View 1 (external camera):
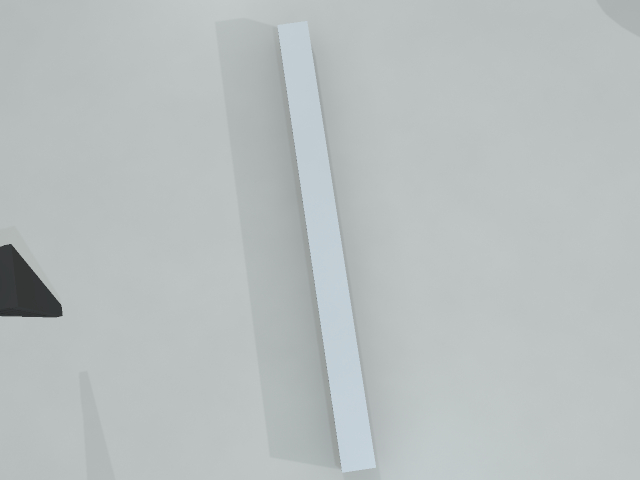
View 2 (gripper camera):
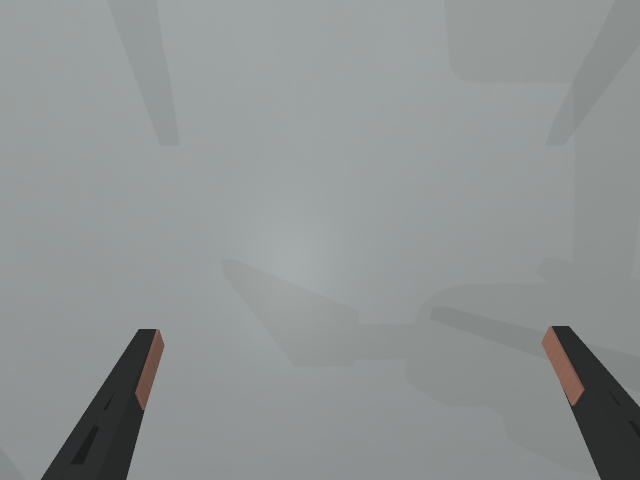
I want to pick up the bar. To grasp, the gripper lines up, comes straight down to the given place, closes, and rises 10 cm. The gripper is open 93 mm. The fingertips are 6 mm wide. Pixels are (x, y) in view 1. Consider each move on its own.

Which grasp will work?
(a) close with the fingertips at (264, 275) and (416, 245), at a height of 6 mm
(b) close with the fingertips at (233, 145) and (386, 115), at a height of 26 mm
(a)
